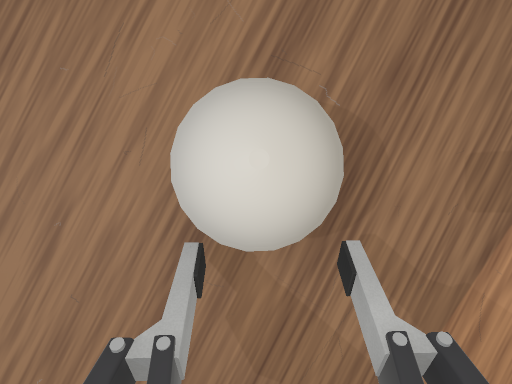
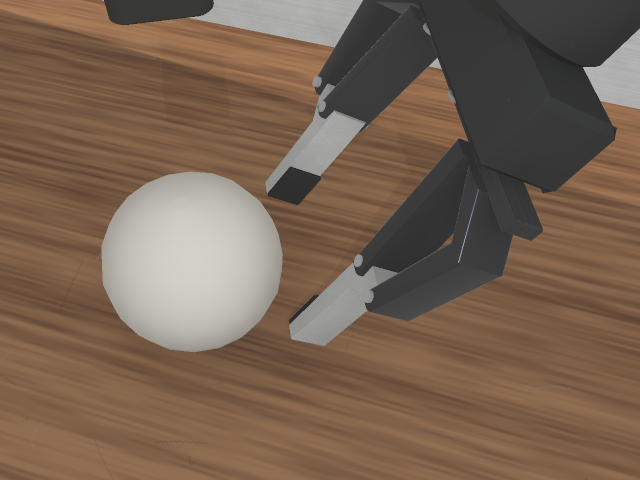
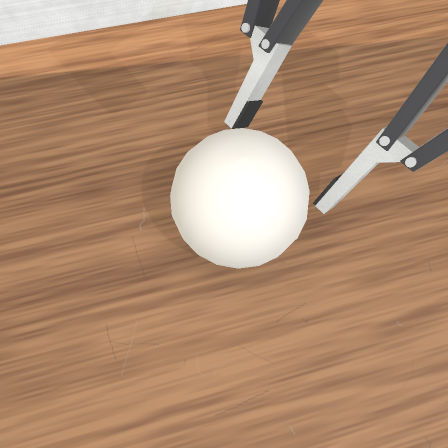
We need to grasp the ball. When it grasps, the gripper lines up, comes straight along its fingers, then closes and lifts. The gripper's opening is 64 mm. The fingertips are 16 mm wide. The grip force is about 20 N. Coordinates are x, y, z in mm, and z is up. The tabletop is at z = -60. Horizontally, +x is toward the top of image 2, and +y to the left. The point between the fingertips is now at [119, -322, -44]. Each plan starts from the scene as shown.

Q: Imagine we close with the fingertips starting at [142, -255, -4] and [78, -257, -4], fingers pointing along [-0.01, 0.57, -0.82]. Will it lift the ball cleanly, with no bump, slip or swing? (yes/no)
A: no

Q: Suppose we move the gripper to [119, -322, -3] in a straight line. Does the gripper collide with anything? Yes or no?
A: No

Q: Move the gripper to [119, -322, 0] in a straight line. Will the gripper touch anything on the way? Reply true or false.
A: false

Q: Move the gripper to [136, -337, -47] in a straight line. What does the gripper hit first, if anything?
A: Nothing
